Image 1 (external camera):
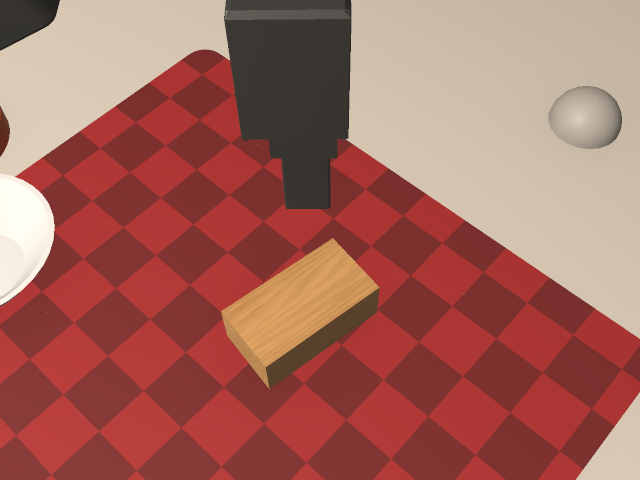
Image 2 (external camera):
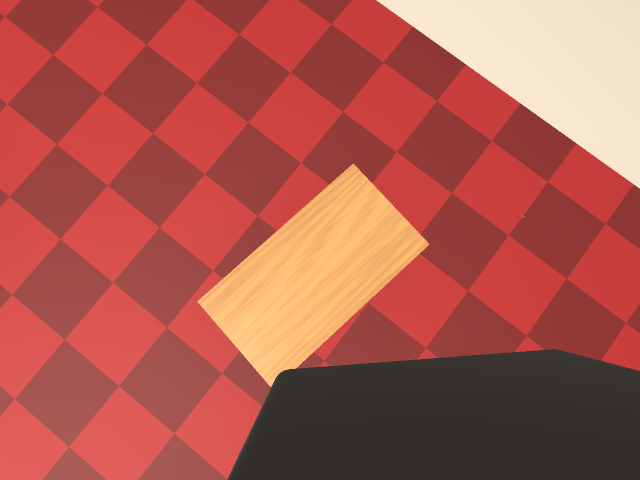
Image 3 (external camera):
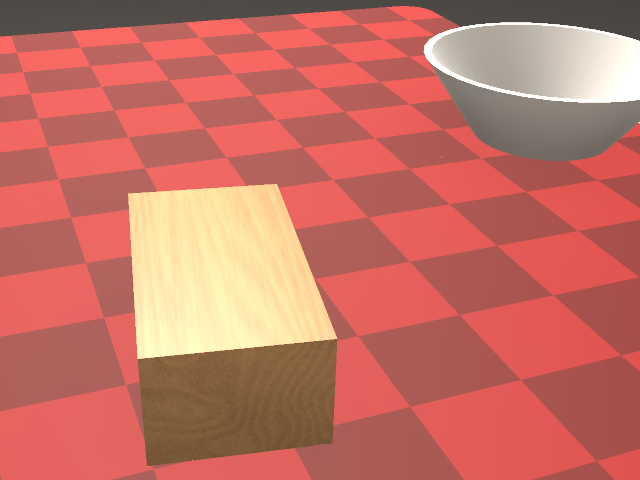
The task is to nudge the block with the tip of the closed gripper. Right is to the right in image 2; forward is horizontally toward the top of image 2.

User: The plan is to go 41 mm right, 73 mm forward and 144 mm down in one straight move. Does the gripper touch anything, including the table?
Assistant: No
